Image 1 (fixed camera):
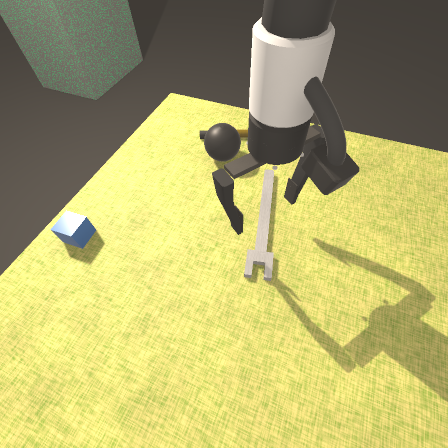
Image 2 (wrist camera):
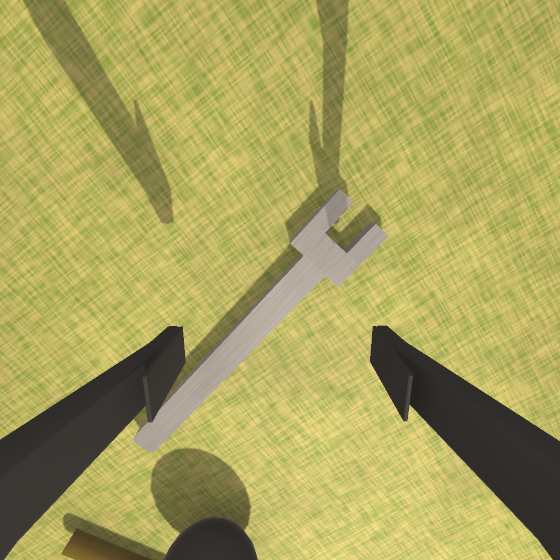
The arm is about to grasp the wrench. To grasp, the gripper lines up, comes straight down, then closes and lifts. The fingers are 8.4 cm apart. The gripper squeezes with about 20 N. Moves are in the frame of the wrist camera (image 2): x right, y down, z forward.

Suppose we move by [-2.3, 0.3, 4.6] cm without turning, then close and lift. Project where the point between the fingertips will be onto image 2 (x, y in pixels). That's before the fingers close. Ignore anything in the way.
[239, 332]

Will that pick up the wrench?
No.
